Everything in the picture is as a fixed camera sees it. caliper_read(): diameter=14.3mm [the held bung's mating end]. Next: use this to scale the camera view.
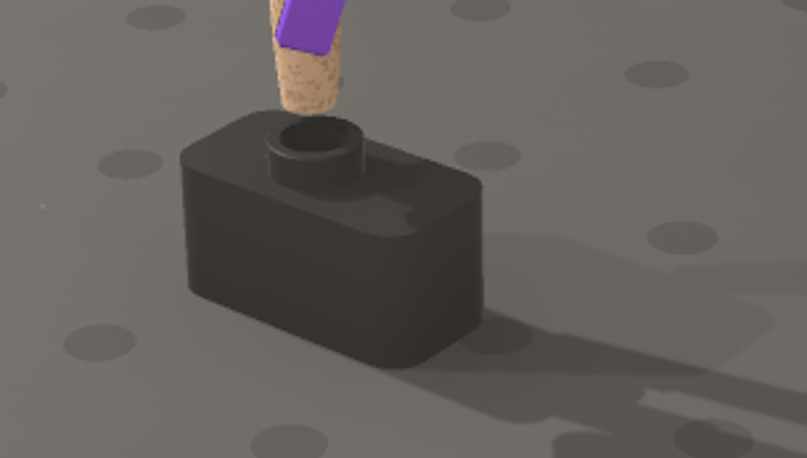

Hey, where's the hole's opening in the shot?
(314, 136)

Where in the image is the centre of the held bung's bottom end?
(309, 102)

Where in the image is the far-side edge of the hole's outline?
(314, 120)

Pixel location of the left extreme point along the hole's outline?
(278, 138)

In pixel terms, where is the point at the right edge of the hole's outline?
(351, 134)

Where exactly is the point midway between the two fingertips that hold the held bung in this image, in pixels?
(297, 25)

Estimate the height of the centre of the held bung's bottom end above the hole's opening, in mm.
4.1 mm

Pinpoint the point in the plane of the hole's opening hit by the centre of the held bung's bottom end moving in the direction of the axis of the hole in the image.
(310, 119)

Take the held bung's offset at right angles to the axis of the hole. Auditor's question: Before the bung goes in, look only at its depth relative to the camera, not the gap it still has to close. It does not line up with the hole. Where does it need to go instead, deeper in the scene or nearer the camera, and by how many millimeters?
Nearer the camera, 8.2 mm

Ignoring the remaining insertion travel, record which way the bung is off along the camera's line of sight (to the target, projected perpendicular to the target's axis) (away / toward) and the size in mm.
Away, 8.2 mm

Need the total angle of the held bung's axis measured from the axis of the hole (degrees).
1°
